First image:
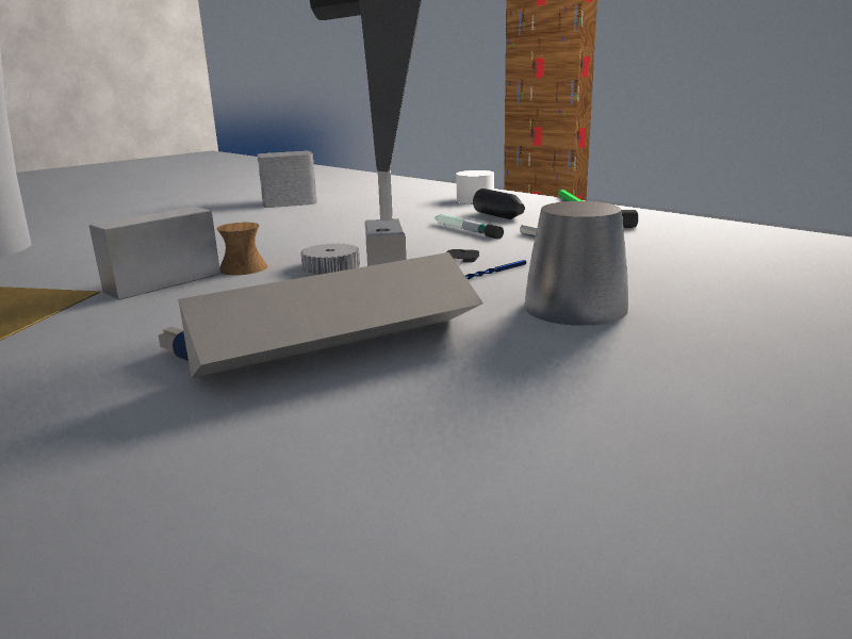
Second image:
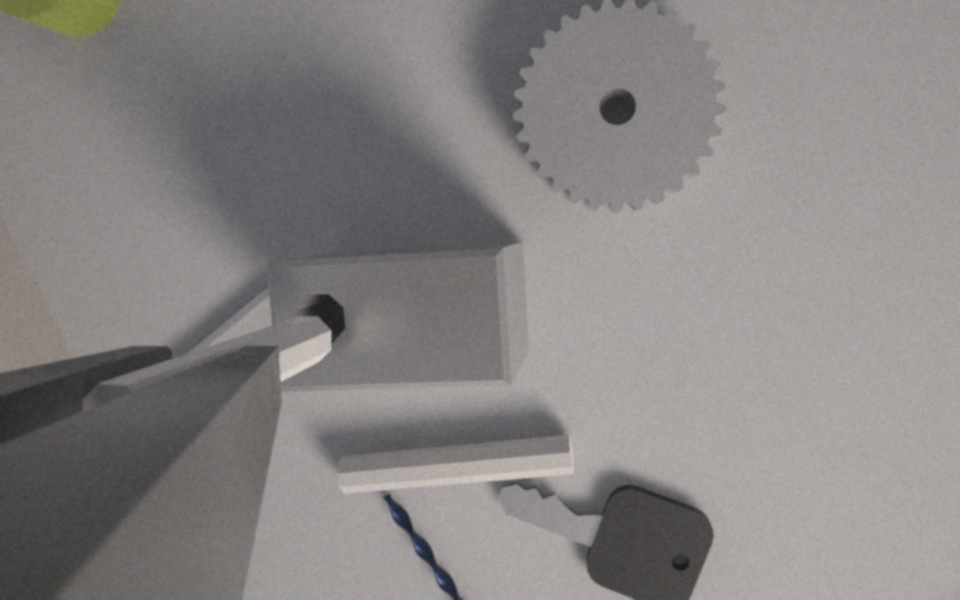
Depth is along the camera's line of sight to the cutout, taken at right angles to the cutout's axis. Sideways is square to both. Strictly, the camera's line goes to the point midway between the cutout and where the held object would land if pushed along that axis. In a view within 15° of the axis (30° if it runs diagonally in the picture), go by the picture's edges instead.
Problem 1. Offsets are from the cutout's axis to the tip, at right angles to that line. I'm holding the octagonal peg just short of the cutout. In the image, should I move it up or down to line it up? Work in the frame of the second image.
up
